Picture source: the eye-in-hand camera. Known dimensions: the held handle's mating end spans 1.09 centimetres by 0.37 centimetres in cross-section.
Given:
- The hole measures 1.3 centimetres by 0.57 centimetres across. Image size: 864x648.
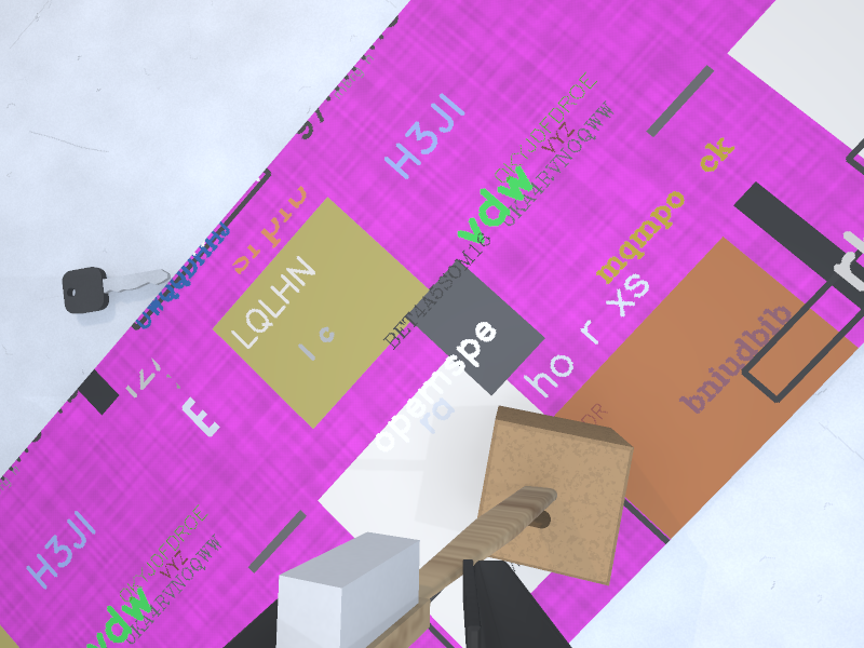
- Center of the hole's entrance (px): (529, 516)
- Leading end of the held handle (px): (542, 490)
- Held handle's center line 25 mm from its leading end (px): (520, 508)
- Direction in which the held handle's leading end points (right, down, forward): [0.41, 0.08, 0.91]
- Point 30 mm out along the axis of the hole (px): (532, 551)
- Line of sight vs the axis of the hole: 16 degrees
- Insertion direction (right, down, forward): [0.14, 0.03, 0.99]
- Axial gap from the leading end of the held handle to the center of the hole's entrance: 1.0 mm
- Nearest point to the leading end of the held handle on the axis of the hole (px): (529, 517)
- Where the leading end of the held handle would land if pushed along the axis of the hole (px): (542, 490)
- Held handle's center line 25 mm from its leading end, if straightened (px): (546, 515)

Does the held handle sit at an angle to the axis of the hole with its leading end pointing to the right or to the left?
Right

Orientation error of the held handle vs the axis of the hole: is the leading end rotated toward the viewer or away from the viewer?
Away

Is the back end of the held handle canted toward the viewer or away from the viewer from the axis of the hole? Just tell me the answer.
Toward

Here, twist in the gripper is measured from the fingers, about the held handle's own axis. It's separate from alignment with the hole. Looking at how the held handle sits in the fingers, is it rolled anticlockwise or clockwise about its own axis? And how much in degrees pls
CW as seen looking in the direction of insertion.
1 degree clockwise

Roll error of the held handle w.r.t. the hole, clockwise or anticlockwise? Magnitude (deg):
10 degrees anticlockwise

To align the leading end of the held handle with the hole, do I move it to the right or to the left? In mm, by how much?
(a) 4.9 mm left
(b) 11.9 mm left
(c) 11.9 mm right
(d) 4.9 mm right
a

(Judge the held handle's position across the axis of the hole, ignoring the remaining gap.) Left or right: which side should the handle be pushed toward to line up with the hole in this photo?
left

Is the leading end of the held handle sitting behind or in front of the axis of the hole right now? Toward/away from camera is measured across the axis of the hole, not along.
In front

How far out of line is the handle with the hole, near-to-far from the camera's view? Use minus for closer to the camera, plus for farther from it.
-7.6 mm
